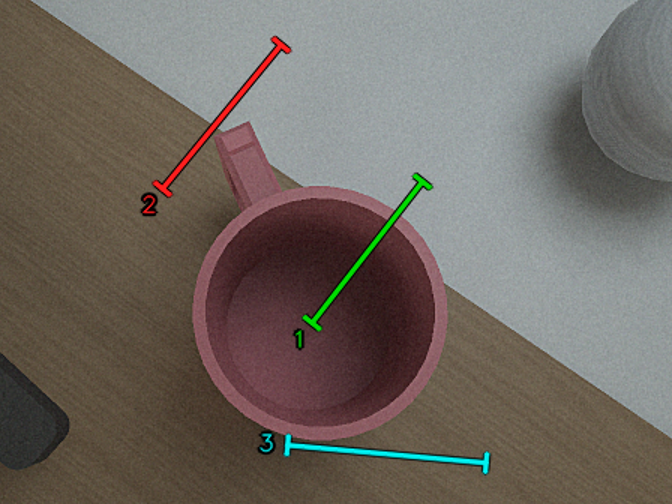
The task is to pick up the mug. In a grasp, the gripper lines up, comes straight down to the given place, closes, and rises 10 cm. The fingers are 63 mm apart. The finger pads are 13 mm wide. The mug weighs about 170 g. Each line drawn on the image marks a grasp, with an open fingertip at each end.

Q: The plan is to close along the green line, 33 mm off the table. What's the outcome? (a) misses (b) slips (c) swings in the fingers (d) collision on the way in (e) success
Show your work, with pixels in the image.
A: Open fingertips: (312, 323) and (422, 181)
Way in: clear.
The fingers overlap it by 44 mm from their tips.
Width at the pads: 4 mm
Once gripped, the pads press on it head-on.
Weight: about 170 g
Center of mass: (305, 305), 31 mm horizontally from the middle of where it's gripped
The pads can hold that.
Answer: e
